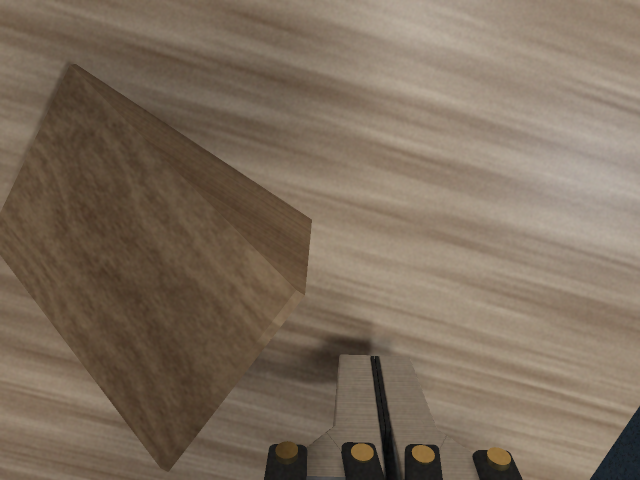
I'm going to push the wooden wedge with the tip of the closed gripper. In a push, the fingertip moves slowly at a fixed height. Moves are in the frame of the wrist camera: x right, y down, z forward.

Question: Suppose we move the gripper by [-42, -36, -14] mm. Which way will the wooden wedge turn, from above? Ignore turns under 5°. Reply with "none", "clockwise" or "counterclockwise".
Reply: counterclockwise

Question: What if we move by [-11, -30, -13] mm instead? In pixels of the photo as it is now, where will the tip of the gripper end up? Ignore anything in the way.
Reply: [333, 287]
